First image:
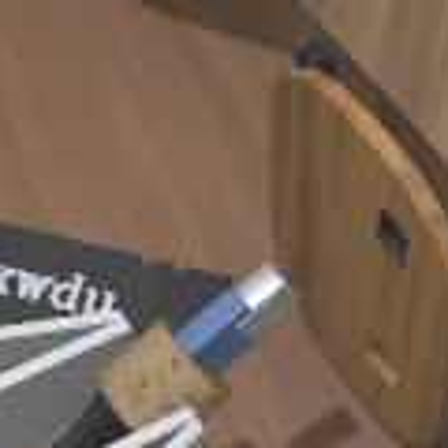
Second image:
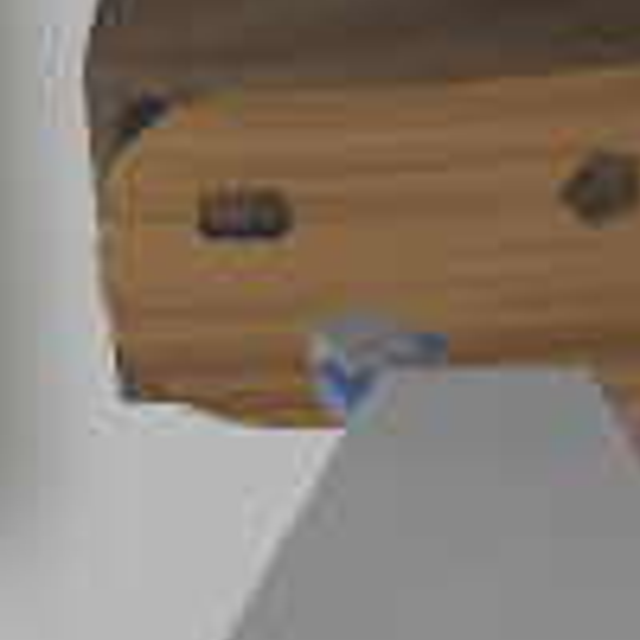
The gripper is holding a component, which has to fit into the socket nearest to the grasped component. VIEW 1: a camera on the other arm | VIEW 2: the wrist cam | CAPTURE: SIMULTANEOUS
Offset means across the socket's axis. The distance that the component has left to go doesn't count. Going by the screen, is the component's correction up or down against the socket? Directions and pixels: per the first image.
The correction is down on the screen.

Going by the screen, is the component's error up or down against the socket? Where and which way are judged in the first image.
The error is up on the screen.

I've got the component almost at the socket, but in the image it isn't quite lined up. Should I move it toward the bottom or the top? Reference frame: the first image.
bottom

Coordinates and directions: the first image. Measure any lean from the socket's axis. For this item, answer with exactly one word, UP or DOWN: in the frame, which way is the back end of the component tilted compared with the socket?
DOWN

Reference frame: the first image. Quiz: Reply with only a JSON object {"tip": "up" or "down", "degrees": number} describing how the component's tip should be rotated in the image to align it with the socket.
{"tip": "down", "degrees": 9}

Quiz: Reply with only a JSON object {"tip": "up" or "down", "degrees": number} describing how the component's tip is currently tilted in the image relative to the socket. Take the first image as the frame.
{"tip": "up", "degrees": 9}

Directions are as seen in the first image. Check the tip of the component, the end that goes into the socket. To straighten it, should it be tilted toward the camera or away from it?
Away from it

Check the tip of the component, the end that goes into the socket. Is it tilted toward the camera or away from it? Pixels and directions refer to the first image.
Toward the camera

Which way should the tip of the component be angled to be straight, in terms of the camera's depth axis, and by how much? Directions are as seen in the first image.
Away from the camera, 19°

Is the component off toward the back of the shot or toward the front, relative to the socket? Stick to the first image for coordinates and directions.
Toward the back

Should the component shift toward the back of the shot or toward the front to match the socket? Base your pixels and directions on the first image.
Toward the front
